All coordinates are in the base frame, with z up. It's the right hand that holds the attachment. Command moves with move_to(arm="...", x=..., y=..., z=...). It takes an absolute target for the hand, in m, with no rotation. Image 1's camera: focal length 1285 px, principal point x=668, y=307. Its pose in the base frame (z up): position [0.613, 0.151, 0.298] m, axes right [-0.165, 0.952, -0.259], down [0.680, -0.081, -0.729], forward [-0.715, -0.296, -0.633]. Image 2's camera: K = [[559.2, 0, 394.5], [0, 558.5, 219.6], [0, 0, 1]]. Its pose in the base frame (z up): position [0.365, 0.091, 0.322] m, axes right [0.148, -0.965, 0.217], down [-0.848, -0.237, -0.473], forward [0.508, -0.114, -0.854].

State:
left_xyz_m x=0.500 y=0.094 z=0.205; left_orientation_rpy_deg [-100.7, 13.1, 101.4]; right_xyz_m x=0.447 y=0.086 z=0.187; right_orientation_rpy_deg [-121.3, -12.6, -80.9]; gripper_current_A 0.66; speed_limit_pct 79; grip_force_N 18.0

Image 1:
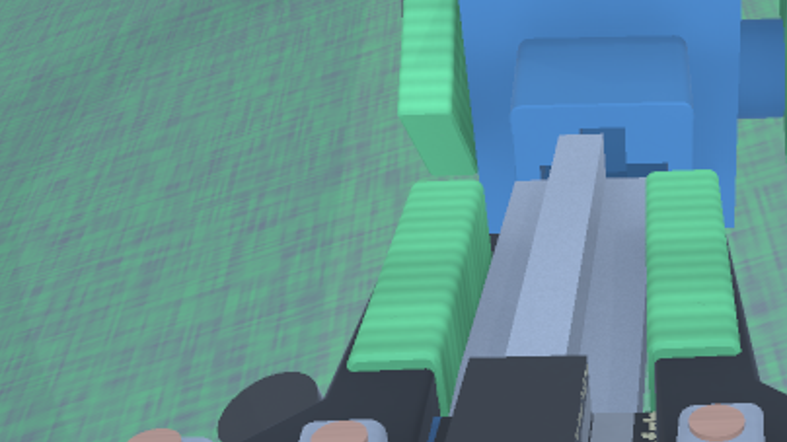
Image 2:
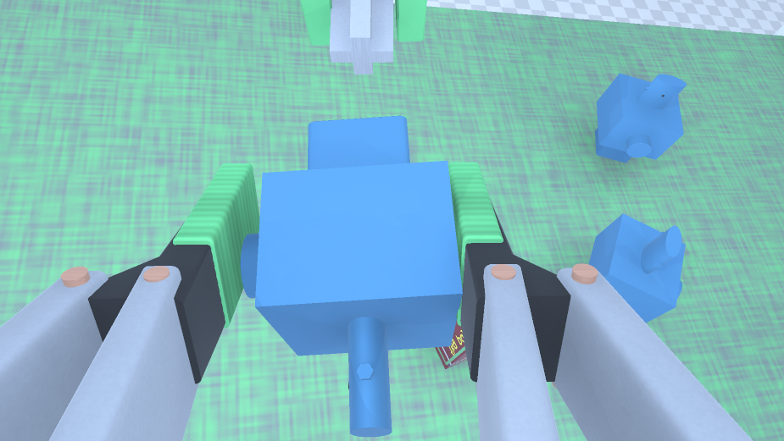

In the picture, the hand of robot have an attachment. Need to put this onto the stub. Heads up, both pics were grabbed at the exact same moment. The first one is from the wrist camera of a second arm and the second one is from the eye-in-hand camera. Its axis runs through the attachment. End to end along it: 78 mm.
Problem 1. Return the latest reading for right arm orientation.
[-121.3, -12.6, -80.9]
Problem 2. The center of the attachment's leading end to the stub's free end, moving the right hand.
move_to(arm="right", x=0.468, y=0.092, z=0.200)
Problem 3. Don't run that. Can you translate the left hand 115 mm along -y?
move_to(arm="left", x=0.500, y=-0.021, z=0.205)
